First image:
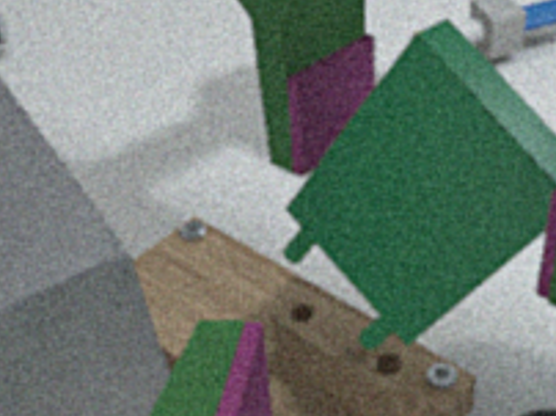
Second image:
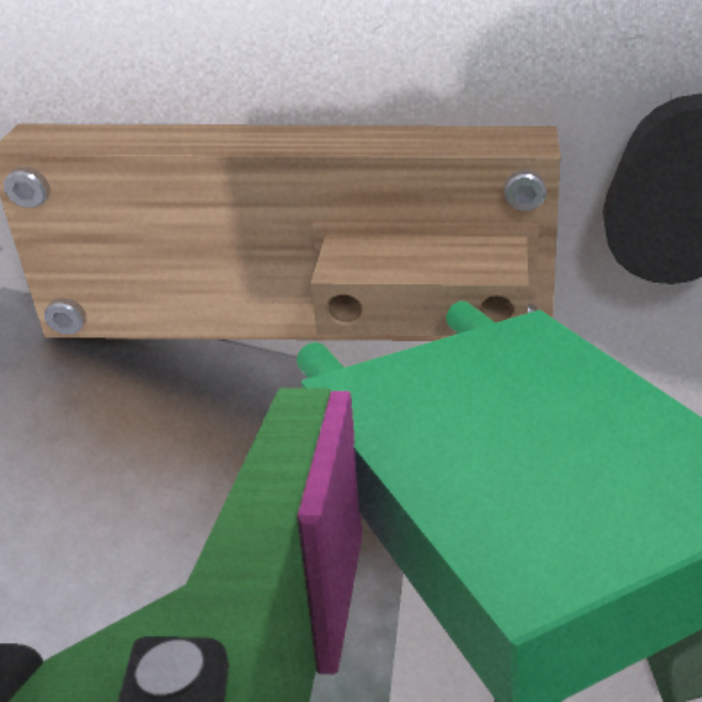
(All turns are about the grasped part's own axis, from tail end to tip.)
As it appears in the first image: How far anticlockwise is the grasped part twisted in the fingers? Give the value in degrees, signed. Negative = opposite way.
+3

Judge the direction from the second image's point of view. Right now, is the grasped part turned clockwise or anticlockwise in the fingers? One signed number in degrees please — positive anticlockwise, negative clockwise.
+3

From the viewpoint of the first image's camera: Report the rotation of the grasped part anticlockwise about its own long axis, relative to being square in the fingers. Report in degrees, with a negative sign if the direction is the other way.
+3

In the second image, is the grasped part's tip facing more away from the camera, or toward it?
away
